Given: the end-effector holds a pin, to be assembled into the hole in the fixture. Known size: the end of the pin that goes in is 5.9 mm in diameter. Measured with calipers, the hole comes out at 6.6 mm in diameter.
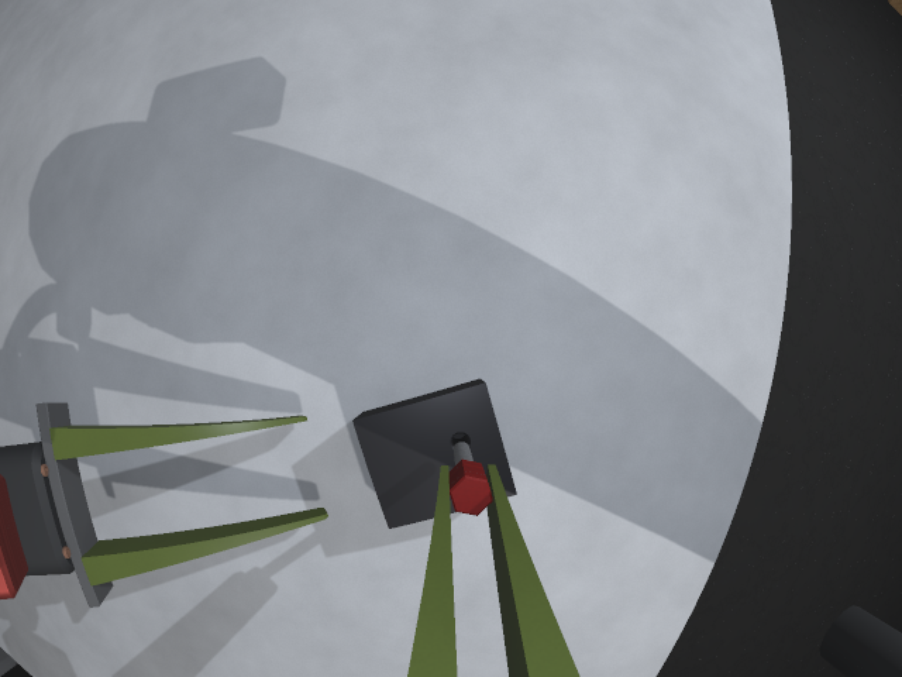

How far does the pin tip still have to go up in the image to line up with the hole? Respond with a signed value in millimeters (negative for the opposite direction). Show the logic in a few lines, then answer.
Tip at (461, 449), hole at (460, 442)
Gap along the axis ≈ 8.4 mm
Pushed straight in, it lands at (460, 444)
Its miss has a component of 2.6 px down in the image
Scale that way ≈ 2.53 px/mm
Offset = 2.6 / 2.53 = 1.0 mm
Answer: 1.0
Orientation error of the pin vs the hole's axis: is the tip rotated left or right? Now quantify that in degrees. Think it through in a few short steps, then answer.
Tip at (461, 449)
50 mm back along its center line: (471, 496)
If it were straight, that would be at (471, 496)
The difference has a component of 0.0 px left
At about 4.02 px/mm, that's 0.0 / 4.02 = 0.0 mm
Its tail end leans asin(0.0 / 50) = 0° that way
Answer: 0°
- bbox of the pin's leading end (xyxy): [453, 441, 469, 457]
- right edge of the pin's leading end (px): (469, 449)
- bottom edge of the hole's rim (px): (460, 450)
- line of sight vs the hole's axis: 13°
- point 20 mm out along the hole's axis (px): (463, 454)
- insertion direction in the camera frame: [-0.03, 0.02, 1.00]
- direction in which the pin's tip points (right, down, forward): [-0.03, 0.02, 1.00]
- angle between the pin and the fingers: 19°
